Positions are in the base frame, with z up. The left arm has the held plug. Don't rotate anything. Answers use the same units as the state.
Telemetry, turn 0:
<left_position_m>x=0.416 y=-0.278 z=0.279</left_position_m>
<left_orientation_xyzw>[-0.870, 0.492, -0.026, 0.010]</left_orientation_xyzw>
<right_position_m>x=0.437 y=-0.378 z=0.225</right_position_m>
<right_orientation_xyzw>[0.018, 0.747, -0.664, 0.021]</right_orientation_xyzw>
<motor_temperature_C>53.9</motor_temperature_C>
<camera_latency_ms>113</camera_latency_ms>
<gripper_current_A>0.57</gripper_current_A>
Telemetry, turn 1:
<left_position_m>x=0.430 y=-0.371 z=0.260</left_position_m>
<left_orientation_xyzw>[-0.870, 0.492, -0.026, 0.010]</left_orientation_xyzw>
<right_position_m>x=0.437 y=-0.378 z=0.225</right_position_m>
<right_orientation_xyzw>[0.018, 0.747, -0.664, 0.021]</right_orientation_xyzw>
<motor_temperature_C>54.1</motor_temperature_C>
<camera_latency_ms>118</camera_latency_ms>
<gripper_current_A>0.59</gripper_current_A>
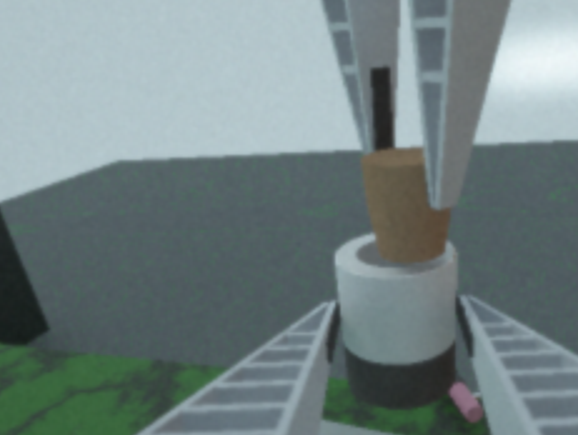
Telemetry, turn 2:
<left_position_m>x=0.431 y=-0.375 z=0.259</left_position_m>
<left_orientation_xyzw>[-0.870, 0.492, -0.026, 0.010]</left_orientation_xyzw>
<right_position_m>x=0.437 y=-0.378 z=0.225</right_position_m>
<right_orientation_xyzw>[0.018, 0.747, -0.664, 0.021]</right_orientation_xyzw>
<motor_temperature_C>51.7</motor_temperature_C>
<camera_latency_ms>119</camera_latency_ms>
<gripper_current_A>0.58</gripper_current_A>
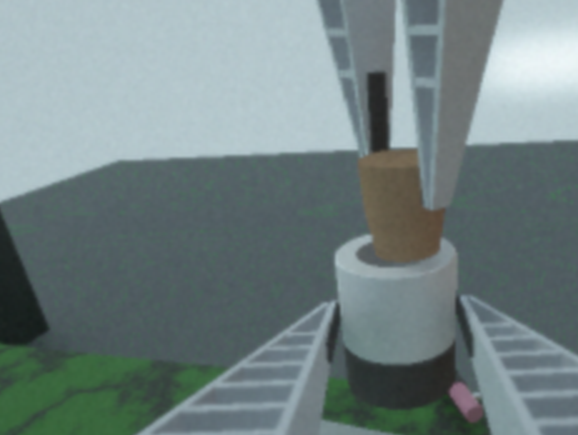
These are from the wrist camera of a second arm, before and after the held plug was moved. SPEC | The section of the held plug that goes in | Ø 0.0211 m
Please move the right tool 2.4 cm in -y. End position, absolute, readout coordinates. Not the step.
x=0.437 y=-0.402 z=0.225
